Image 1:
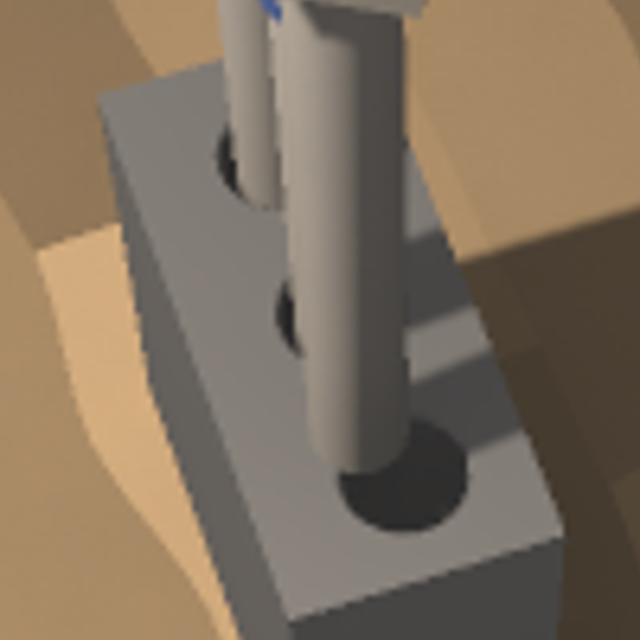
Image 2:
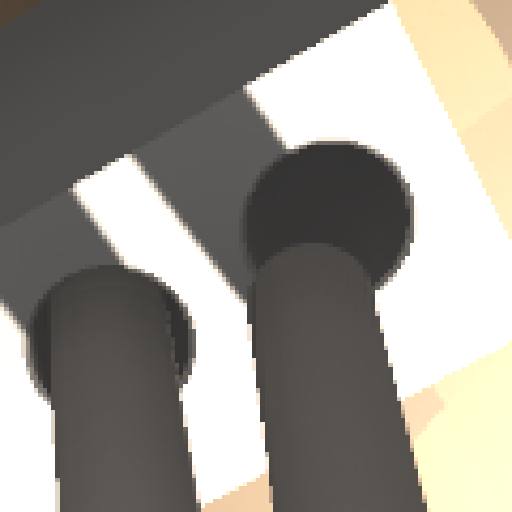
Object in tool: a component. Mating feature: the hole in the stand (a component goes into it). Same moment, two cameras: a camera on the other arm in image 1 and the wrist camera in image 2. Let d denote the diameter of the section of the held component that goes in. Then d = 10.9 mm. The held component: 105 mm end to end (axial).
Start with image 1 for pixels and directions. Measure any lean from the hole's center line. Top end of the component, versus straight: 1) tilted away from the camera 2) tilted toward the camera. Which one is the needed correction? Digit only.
2
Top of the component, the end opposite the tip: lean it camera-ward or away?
Camera-ward
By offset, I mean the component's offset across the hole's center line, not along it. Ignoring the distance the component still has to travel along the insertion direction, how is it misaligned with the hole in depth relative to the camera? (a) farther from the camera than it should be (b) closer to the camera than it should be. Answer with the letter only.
a
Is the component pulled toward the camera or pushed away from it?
pushed
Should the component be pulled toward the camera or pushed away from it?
pulled
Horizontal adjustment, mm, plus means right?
4.8 mm
